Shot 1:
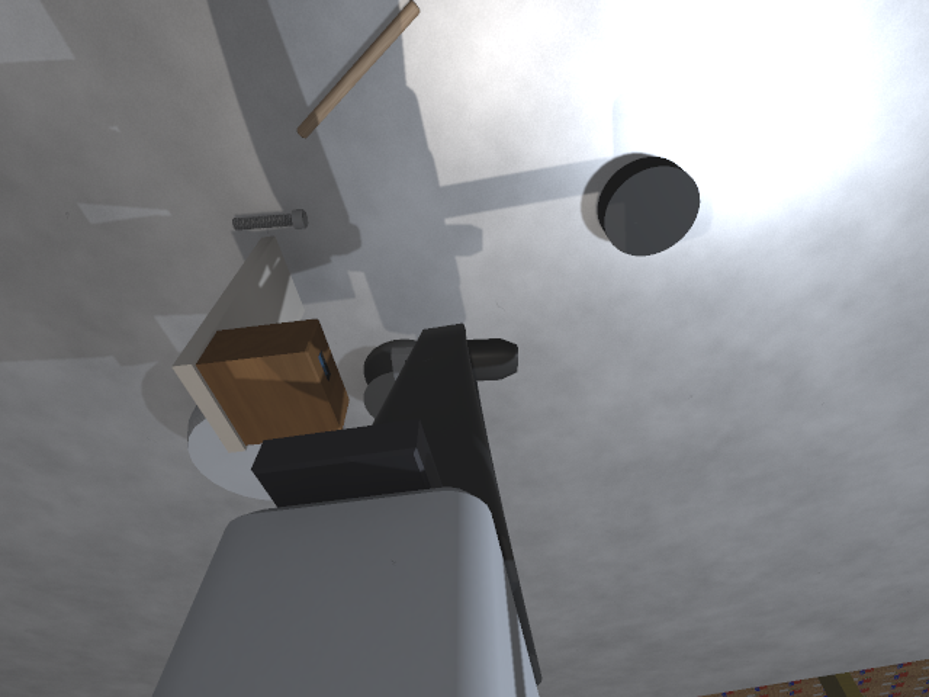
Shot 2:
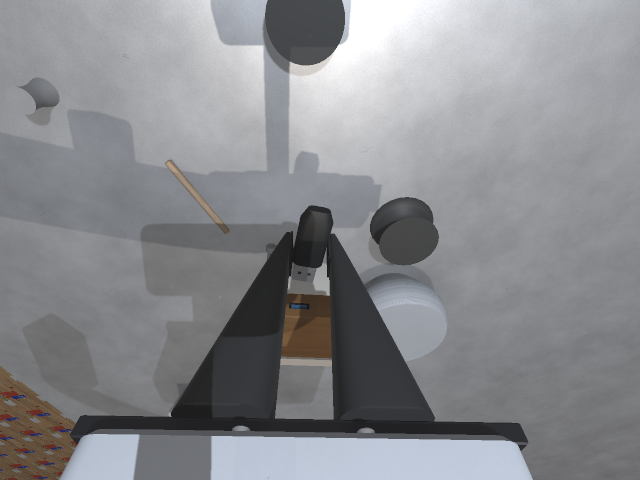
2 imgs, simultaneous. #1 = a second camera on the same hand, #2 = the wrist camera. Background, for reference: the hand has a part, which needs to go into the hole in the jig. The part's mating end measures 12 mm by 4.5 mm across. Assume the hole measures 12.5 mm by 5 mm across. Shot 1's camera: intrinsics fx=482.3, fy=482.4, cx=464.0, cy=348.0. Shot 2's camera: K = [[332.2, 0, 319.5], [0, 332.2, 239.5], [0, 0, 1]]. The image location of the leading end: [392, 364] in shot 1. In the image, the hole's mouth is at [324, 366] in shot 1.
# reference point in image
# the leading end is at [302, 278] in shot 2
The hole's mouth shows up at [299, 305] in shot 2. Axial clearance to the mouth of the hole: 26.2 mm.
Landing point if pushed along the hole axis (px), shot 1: [323, 372]
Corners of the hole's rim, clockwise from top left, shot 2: [289, 302], [309, 303], [309, 309], [289, 308]
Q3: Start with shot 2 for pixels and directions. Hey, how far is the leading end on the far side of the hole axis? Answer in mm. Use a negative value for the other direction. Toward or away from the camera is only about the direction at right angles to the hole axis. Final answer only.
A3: -3.6
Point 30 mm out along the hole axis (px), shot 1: [403, 356]
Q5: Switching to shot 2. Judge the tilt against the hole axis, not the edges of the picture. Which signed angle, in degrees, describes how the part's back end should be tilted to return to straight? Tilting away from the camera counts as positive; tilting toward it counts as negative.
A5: -2°
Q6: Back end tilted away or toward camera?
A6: away
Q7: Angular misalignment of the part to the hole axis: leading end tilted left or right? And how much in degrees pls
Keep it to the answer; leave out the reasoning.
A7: Left, 6°
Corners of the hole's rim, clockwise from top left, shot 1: [321, 348], [331, 374], [328, 382], [318, 357]
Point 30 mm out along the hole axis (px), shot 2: [302, 269]
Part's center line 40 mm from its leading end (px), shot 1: [501, 359]
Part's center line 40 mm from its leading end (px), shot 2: [317, 218]
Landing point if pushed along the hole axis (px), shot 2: [299, 310]
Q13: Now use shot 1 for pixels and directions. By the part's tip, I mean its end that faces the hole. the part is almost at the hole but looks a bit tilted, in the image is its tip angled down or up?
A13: its tip is angled up.
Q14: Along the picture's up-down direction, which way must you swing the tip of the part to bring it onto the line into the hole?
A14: Downward
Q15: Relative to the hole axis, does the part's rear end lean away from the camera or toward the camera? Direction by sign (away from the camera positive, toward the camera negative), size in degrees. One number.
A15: 6
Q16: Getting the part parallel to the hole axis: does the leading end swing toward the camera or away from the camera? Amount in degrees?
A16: Away, 6°
